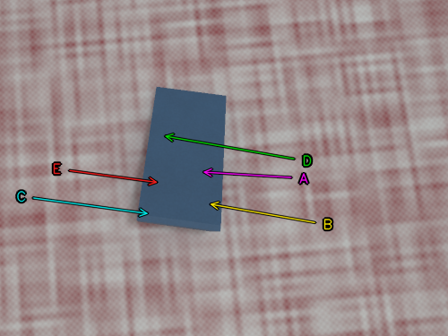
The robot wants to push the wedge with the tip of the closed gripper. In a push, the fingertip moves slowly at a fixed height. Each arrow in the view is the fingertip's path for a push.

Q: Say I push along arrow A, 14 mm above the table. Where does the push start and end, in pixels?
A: From (291, 177) to (204, 172)

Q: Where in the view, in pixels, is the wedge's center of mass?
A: (181, 173)

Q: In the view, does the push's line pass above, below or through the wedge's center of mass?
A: Through it

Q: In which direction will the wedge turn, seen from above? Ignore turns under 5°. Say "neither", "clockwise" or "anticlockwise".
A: neither
